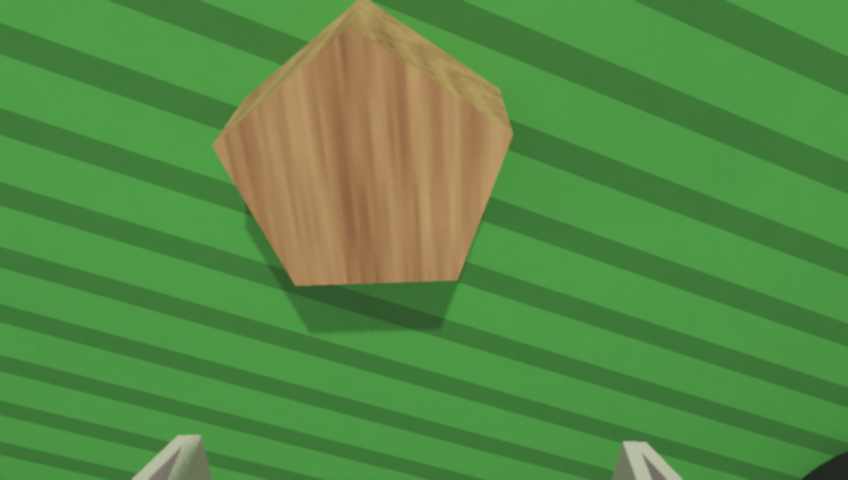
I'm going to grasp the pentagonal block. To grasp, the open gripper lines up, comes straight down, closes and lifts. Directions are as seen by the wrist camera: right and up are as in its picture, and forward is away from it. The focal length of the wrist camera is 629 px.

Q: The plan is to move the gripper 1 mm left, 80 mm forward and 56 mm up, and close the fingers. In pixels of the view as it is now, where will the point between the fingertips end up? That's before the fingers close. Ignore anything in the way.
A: [413, 201]

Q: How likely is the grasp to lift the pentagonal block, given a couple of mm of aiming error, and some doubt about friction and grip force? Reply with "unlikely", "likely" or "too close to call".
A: unlikely

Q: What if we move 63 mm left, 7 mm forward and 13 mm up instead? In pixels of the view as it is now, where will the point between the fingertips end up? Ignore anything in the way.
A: [102, 388]

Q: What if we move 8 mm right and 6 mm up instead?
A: [454, 437]

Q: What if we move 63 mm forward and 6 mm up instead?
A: [416, 367]

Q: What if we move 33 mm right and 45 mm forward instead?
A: [540, 404]

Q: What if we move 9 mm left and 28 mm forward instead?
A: [377, 423]

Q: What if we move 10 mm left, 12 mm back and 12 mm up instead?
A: [354, 421]

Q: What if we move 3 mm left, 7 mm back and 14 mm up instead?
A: [395, 399]
